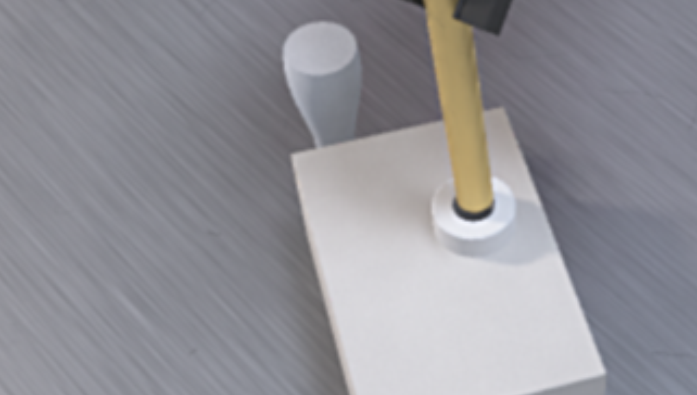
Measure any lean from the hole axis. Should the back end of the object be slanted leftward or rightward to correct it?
It should be slanted rightward.
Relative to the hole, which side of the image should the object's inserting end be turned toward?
Left
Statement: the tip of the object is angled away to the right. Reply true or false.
true
